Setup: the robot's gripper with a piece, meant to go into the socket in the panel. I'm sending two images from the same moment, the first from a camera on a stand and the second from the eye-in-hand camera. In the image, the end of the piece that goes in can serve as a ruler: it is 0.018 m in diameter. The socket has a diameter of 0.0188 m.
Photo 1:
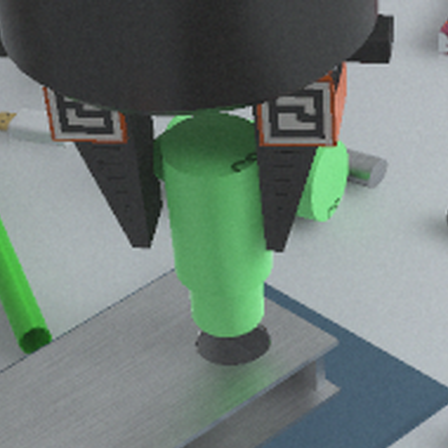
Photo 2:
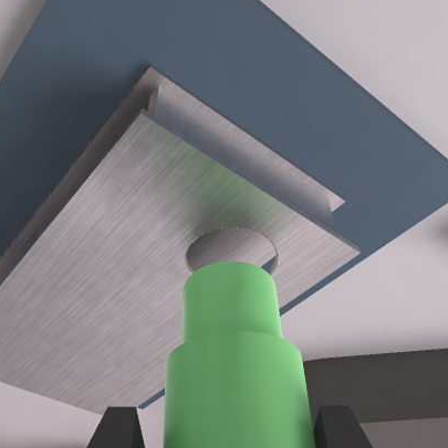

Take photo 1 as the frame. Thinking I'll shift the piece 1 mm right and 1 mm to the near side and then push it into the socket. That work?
No. Tilt the piece's back end 6 deg to the far side, pivoting on its tip. Then make that move, and slide it straight in.
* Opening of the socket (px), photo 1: x=233, y=341
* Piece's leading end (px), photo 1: x=228, y=313
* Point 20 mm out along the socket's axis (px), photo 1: x=226, y=275
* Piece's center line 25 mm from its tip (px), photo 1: x=221, y=235
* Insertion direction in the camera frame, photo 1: [0.04, 0.70, 0.71]
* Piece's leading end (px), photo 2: x=228, y=287
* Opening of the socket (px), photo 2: x=231, y=260
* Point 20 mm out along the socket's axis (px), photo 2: x=234, y=344
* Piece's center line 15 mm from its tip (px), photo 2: x=233, y=359
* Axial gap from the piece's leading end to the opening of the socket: 8 mm
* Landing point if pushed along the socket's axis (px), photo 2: x=227, y=257
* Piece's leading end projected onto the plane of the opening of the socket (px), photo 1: x=230, y=338
